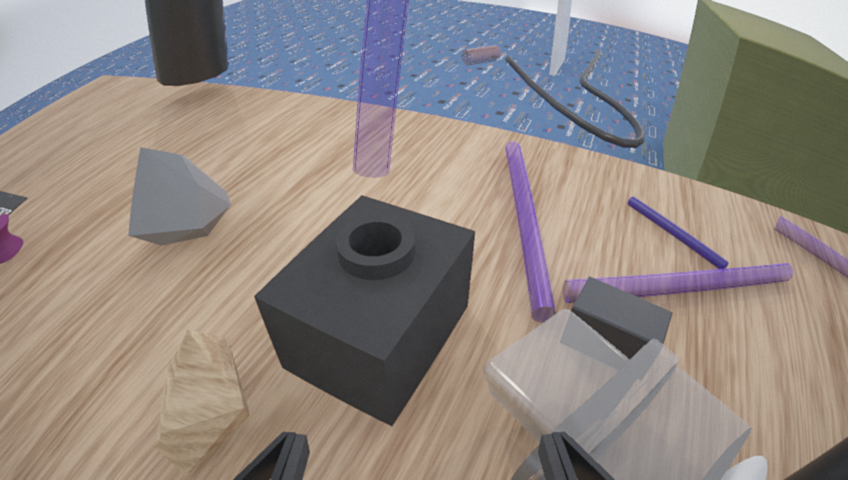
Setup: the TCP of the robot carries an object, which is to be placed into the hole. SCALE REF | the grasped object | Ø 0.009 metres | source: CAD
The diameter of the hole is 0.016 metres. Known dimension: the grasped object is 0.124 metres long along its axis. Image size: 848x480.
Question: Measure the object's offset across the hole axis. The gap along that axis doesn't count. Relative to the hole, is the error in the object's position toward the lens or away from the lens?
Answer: Toward the lens
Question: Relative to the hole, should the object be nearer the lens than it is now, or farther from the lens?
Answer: Farther
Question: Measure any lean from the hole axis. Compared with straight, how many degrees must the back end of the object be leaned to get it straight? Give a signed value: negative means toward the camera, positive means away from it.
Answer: -8°
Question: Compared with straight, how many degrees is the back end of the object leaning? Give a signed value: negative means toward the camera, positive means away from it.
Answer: +8°
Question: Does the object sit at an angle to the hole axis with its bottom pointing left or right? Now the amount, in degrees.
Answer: 8° left
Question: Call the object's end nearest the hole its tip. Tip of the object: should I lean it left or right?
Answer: Right.
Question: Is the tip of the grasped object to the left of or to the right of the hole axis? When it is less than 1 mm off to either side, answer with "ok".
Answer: ok
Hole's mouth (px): (375, 238)
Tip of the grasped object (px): (371, 170)
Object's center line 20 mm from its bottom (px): (378, 89)
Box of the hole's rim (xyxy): [348, 222, 401, 256]
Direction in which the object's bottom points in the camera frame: [-0.13, 0.85, 0.51]
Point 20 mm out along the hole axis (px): (370, 181)
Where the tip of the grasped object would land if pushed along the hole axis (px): (378, 257)
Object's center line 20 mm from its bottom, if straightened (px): (365, 93)
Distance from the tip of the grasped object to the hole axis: 8.4 mm
